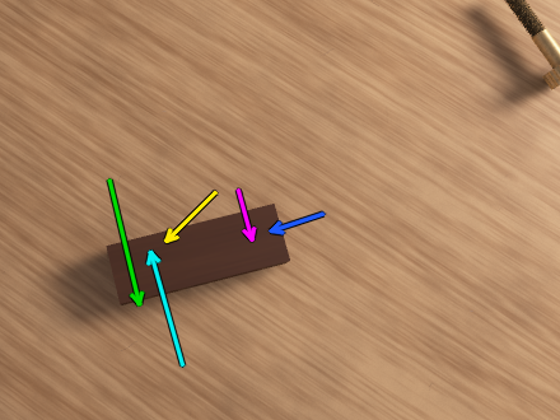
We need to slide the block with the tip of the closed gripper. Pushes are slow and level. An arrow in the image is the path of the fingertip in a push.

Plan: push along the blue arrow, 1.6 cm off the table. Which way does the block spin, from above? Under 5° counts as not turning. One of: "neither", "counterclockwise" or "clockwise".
neither
